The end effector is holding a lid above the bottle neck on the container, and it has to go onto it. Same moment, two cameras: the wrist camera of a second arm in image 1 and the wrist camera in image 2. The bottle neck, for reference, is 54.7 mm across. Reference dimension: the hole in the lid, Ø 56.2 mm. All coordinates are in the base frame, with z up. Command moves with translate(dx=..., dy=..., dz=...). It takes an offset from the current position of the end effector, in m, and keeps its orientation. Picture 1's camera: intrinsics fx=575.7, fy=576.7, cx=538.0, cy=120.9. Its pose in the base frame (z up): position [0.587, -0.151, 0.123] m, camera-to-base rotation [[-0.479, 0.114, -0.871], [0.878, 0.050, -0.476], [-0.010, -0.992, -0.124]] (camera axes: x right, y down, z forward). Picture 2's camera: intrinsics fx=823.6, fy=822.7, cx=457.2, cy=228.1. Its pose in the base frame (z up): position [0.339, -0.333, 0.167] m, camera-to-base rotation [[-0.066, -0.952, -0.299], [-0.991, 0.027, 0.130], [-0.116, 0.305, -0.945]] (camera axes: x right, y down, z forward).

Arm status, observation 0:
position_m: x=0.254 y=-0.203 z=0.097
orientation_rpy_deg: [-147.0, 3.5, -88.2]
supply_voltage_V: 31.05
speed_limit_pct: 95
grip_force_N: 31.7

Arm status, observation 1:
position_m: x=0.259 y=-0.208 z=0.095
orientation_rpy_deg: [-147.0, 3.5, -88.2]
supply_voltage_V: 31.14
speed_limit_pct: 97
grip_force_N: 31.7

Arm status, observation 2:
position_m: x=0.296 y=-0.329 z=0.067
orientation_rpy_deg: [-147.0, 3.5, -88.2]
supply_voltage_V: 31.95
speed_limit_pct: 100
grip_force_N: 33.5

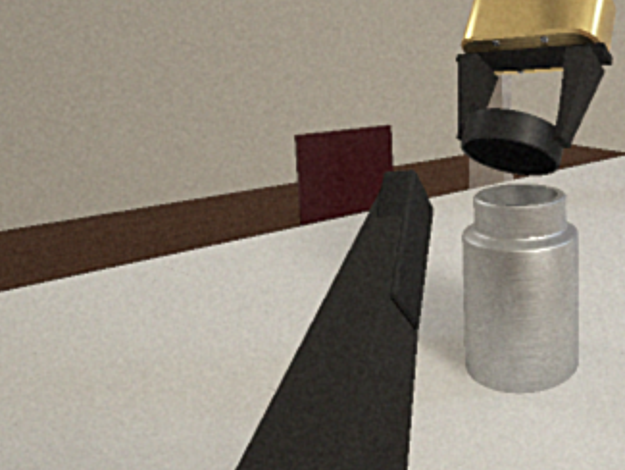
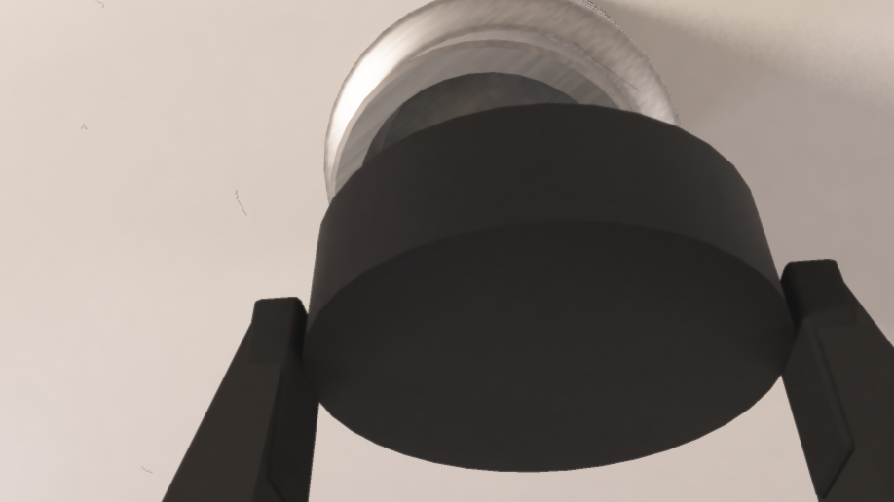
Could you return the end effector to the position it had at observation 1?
translate(dx=-0.037, dy=0.121, dz=0.028)
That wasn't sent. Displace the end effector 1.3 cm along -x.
translate(dx=-0.013, dy=0.000, dz=0.000)
